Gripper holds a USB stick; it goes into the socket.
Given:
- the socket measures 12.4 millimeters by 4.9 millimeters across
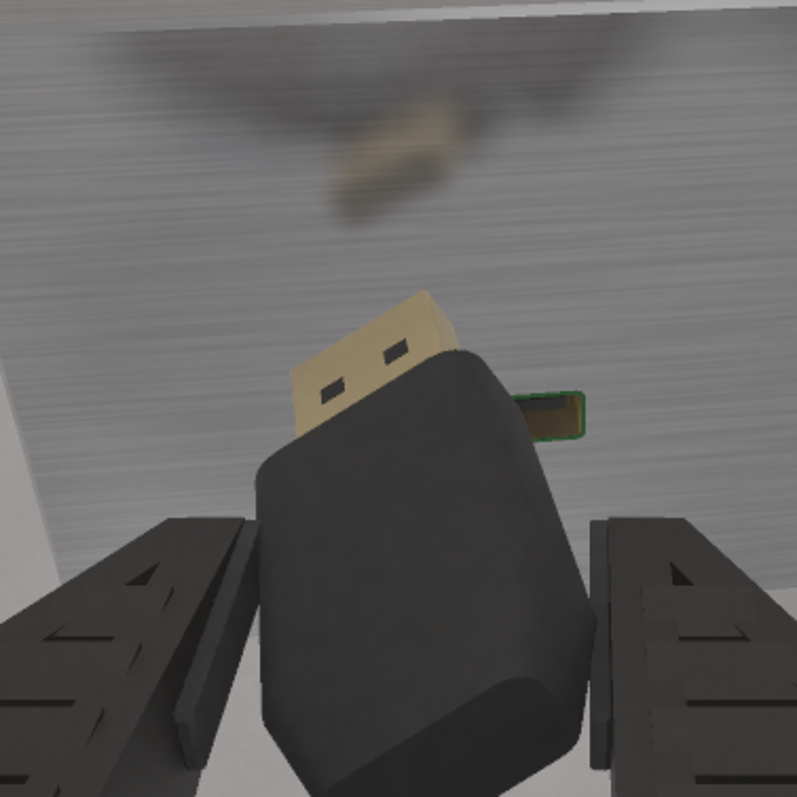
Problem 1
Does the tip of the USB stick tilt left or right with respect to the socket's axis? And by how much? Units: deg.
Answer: 9° left
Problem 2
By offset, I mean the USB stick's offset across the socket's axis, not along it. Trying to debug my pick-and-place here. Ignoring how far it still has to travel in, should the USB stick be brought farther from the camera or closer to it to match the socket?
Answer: Farther
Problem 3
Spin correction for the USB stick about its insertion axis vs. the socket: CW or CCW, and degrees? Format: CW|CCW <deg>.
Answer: CW 28
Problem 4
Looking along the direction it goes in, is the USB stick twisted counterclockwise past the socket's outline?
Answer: Yes.
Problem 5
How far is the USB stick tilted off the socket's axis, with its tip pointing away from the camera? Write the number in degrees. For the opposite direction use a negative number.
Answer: 1
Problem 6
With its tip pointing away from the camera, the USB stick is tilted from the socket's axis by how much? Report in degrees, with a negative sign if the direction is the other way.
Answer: 1
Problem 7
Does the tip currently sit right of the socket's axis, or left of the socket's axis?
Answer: Left
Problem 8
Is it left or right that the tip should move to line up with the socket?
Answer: Right
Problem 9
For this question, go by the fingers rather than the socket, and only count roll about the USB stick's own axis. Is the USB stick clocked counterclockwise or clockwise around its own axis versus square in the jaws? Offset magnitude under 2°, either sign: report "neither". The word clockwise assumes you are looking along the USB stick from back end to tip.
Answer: Counterclockwise
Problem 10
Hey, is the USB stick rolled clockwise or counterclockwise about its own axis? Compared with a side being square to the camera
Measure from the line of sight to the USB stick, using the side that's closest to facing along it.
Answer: Counterclockwise
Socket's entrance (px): (516, 419)
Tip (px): (372, 347)
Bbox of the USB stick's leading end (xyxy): [289, 286, 454, 407]
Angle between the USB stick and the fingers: 16°
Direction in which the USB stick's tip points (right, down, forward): [-0.27, -0.43, 0.86]
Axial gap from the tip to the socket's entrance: 13 mm
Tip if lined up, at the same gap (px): (525, 518)
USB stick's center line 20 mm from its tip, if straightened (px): (355, 536)
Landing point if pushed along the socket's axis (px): (380, 259)
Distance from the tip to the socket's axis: 22 mm
